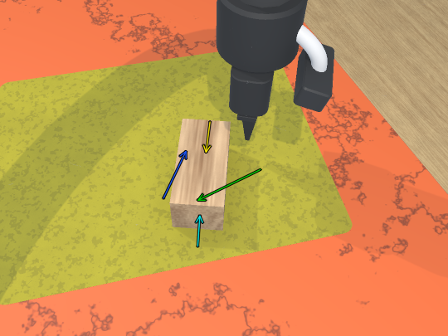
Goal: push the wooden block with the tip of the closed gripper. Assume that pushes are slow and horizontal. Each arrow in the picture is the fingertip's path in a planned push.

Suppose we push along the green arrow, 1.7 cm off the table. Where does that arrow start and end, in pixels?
From (260, 169) to (198, 200)

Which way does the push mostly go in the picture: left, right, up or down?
left

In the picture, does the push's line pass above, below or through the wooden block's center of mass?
Below it

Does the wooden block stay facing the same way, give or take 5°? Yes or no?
No
